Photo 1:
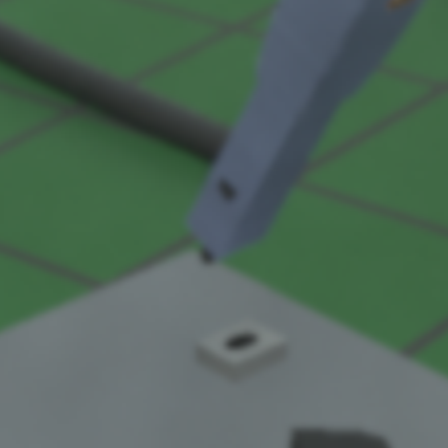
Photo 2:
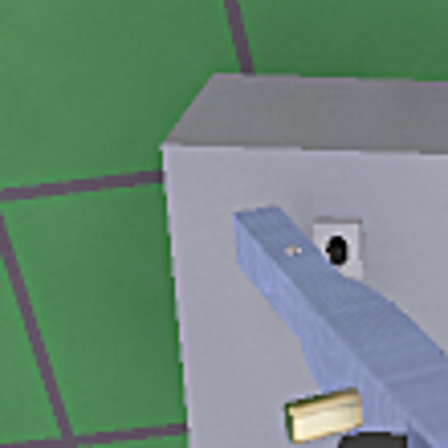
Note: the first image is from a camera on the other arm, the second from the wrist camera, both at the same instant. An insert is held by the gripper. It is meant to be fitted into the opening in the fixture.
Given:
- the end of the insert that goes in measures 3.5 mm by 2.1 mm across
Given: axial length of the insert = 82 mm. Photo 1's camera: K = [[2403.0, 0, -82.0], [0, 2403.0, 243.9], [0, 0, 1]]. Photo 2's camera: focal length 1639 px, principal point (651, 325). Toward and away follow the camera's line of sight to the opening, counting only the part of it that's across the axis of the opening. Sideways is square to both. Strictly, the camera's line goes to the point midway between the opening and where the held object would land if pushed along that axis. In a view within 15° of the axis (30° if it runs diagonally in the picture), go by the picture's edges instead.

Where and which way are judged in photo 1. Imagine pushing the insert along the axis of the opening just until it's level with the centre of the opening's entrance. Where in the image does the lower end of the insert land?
(209, 287)
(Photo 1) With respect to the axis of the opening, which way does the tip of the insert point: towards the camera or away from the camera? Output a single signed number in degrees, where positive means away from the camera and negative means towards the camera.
24
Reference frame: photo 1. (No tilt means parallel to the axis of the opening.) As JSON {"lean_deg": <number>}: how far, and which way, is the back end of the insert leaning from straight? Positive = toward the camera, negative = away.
{"lean_deg": 24}
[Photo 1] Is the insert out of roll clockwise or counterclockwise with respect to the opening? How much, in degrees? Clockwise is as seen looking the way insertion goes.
Can't tell exactly from this view: somewhere between 10 deg clockwise and 23 deg counterclockwise. I'd look again from closer, or from another side.
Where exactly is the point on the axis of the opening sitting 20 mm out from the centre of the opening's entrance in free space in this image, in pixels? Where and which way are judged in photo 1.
(241, 157)
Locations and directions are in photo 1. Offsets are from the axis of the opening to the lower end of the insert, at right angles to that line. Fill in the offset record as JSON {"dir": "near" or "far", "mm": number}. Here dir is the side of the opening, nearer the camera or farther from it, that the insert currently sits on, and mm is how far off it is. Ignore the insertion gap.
{"dir": "far", "mm": 11}
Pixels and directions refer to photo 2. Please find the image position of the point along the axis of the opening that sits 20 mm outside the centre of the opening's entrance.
(308, 325)
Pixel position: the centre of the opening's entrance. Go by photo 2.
(337, 251)
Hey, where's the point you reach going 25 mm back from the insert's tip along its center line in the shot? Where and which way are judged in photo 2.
(320, 307)
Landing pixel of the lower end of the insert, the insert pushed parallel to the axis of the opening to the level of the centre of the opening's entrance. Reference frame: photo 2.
(249, 208)
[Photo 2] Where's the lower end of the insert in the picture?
(243, 219)
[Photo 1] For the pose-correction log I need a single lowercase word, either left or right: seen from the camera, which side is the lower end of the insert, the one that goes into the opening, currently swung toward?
left
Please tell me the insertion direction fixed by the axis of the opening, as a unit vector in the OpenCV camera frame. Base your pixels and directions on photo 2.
[-0.01, -0.44, 0.90]
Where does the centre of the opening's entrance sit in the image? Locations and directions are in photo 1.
(241, 341)
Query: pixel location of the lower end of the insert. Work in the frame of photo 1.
(209, 258)
